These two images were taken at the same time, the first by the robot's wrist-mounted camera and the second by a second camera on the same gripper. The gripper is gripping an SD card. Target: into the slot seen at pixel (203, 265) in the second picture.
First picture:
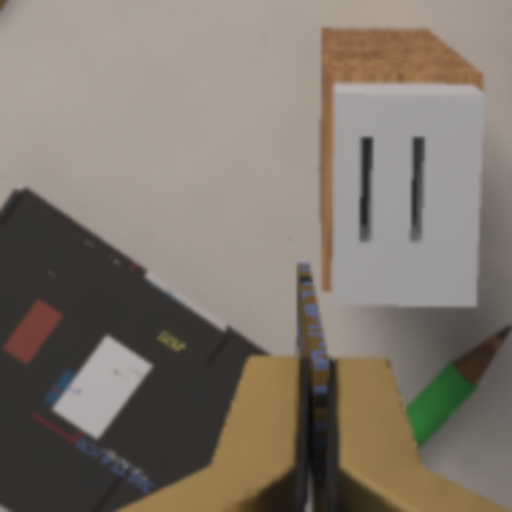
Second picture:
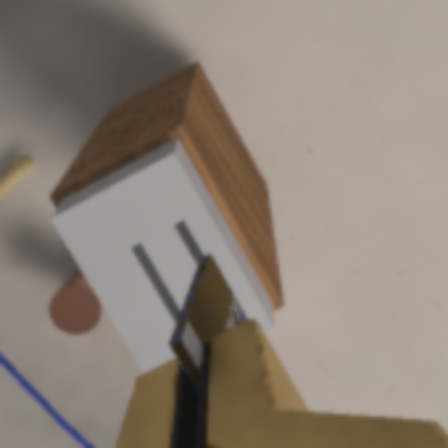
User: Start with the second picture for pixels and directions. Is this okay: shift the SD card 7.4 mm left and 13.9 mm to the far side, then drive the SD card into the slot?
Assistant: No. Swing the SD card's back end 6° right, pivoting on its leading end. Then make that move, and slide it straight in.
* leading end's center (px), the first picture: (302, 330)
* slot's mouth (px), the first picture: (366, 190)
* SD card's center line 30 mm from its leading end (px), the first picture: (318, 436)
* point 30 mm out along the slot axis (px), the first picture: (374, 232)
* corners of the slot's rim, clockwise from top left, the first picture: (361, 136), (373, 136), (371, 242), (359, 242)
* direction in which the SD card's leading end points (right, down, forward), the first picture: [-0.11, -0.21, 0.97]
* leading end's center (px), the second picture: (239, 314)
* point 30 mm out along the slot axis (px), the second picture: (199, 321)
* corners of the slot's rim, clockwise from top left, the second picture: (173, 225), (183, 219), (233, 305), (223, 310)
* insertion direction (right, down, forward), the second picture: [-0.01, -0.17, 0.99]
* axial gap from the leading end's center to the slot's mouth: 56.7 mm
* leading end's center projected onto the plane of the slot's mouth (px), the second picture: (237, 210)
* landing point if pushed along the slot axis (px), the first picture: (306, 224)
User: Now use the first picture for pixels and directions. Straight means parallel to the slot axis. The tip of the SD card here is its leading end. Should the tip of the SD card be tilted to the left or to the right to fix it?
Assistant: The tip should be tilted to the right.
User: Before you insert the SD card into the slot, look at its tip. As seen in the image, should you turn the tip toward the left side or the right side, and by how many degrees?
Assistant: The right side, 5 degrees
